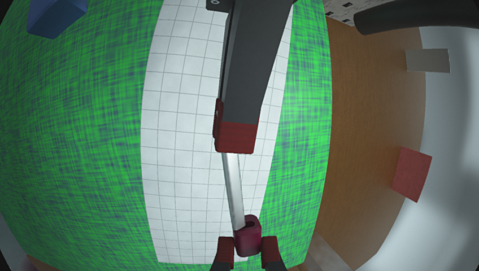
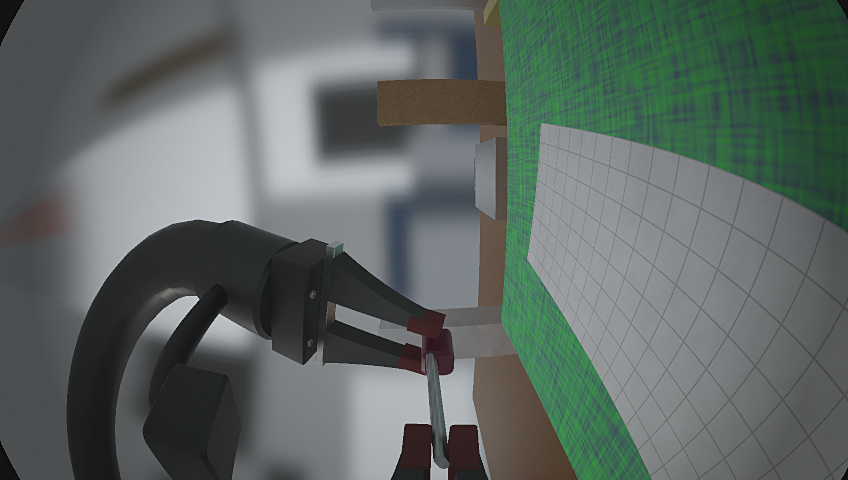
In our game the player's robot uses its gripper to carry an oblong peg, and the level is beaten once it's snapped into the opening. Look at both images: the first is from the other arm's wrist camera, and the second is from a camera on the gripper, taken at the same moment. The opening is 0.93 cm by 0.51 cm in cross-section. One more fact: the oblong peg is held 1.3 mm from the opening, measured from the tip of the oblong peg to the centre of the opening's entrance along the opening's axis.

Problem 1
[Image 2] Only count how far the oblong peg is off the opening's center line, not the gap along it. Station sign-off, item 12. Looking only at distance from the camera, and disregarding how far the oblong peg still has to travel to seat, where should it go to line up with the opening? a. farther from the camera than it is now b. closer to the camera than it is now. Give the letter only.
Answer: a
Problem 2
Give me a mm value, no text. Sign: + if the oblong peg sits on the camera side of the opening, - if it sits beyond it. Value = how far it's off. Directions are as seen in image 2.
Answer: 5.2
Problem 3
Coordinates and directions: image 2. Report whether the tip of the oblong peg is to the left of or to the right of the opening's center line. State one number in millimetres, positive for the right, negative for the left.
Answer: -1.2
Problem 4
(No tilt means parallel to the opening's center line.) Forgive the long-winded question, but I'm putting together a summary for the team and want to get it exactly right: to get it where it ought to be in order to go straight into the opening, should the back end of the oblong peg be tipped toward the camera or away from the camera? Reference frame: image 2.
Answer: Away
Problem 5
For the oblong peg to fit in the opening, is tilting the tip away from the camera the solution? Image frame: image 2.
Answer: No
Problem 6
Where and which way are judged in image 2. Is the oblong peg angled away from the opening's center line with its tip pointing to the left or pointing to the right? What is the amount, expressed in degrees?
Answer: Left, 3°
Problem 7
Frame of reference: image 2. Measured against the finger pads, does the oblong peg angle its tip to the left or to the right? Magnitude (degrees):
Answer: Left, 5°
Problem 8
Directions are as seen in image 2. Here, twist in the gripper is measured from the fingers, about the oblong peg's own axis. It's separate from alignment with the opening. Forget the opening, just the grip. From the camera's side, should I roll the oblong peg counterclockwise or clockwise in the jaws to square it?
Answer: clockwise
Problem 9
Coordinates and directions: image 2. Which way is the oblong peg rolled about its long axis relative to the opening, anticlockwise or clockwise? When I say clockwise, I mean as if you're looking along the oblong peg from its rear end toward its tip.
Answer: Anticlockwise
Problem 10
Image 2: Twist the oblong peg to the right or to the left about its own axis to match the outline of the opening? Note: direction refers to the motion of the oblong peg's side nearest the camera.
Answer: Right
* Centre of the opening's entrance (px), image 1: (247, 224)
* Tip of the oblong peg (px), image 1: (238, 226)
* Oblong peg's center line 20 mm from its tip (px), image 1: (235, 198)
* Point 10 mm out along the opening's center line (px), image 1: (246, 212)
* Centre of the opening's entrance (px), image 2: (433, 366)
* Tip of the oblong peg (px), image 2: (431, 359)
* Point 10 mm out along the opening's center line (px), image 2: (434, 378)
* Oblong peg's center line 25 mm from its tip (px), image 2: (434, 391)
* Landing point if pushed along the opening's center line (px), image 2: (431, 358)
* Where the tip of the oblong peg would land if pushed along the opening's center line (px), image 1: (238, 227)
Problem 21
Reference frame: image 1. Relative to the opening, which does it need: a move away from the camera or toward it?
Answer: away
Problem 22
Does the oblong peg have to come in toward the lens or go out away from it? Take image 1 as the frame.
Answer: out
